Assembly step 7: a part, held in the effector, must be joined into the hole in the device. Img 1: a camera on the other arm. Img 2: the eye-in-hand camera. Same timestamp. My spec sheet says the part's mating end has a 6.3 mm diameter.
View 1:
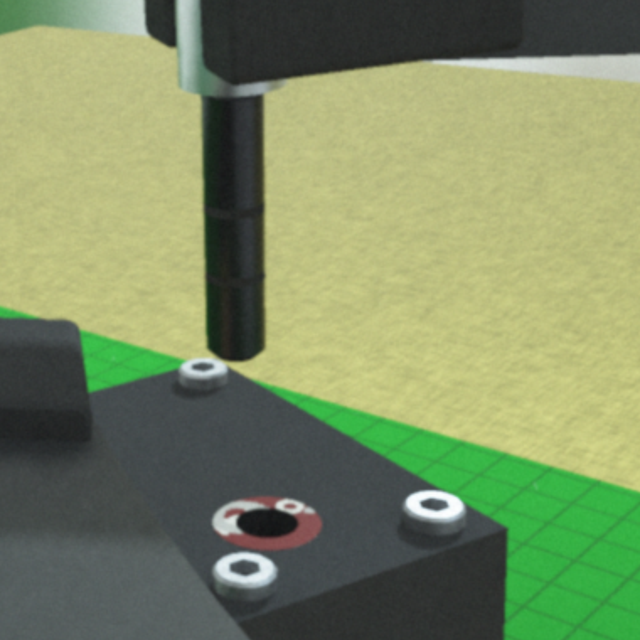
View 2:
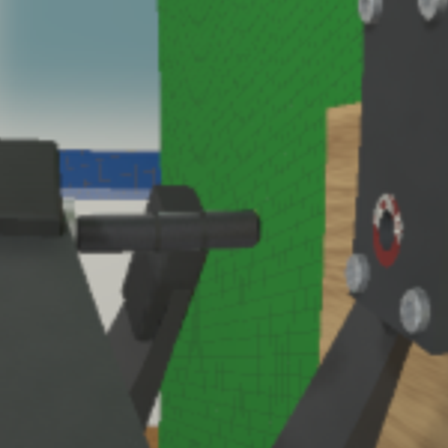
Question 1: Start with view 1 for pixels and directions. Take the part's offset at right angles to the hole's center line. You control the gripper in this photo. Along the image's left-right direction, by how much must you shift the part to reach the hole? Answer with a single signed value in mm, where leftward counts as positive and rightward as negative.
-2.9 mm
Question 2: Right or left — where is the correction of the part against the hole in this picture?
Right
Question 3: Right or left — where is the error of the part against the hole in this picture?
Left
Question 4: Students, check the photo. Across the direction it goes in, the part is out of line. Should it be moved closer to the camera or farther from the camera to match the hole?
Farther
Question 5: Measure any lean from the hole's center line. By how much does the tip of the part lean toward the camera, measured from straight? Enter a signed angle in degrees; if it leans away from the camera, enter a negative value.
-2.1°
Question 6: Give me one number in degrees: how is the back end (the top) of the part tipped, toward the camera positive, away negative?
+2.1°
